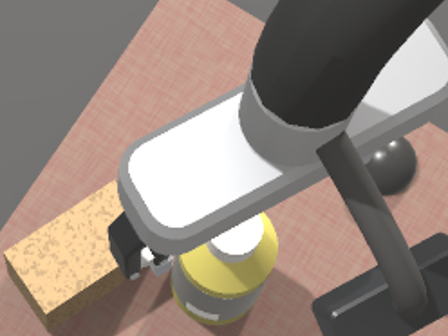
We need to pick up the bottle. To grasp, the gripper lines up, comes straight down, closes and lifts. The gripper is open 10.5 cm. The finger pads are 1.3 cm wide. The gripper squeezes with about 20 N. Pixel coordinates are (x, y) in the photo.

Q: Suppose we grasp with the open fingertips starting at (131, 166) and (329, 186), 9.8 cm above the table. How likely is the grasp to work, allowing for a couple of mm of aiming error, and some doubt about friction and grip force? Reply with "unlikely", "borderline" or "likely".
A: unlikely
